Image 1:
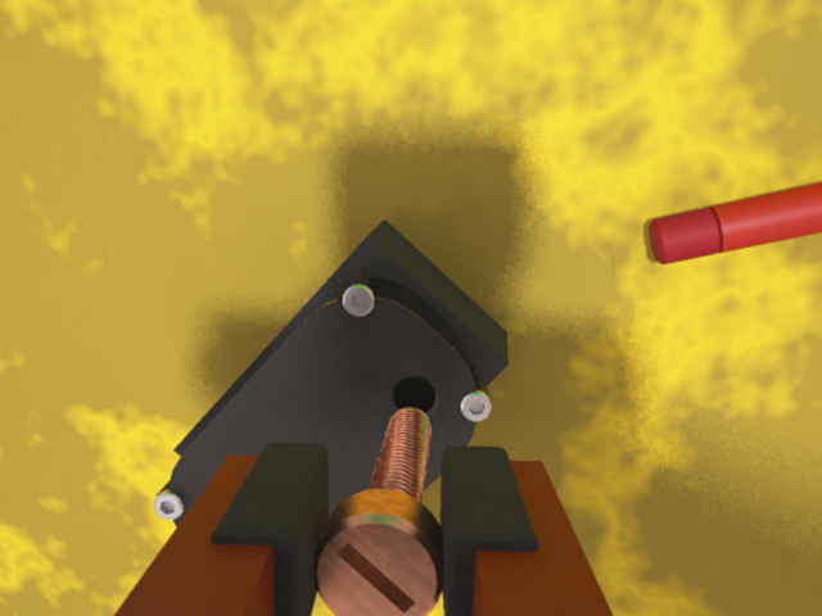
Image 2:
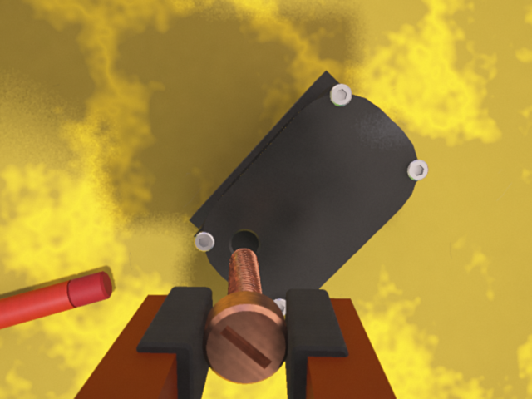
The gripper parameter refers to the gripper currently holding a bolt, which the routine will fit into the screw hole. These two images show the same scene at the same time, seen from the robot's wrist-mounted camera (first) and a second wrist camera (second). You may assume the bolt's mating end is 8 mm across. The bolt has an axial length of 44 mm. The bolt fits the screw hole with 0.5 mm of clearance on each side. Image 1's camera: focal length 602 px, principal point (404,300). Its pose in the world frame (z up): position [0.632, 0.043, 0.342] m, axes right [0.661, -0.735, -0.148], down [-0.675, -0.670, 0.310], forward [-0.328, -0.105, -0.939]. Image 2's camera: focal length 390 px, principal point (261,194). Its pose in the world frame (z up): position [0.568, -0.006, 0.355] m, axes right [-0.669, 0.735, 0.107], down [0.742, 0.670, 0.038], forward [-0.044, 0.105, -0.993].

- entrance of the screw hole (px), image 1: (414,398)
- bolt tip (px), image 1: (410,426)
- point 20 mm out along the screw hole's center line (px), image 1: (413,436)
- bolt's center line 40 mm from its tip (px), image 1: (381,556)
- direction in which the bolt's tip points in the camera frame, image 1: [0.10, -0.18, 0.98]
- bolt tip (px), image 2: (243,260)
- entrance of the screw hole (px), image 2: (244,244)
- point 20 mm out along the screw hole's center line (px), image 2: (240,266)
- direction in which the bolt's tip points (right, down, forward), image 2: [-0.06, -0.17, 0.98]
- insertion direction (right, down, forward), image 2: [0.02, -0.18, 0.98]
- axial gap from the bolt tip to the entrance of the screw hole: 16 mm
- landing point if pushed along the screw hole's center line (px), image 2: (246,244)
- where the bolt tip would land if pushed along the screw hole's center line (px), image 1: (411,398)
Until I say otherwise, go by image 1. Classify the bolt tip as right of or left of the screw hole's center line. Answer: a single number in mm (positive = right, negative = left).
-1
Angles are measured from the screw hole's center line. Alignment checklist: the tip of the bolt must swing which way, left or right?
left
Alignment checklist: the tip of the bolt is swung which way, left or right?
right
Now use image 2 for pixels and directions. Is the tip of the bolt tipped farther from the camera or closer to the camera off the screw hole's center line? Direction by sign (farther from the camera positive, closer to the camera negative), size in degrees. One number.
1.2
